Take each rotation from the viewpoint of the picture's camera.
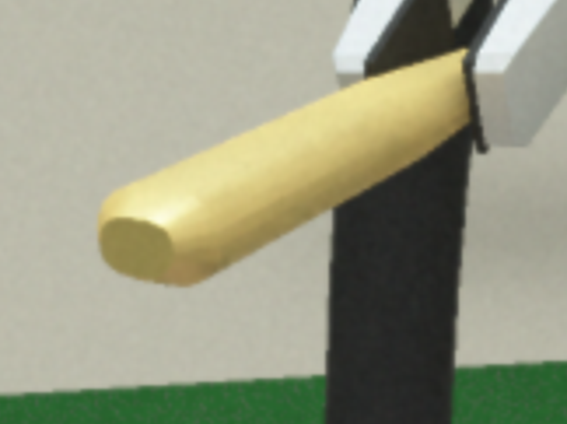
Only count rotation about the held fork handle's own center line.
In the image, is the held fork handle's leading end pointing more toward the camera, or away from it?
Toward

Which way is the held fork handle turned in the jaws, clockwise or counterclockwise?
Clockwise

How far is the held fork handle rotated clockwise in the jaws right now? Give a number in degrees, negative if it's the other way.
5
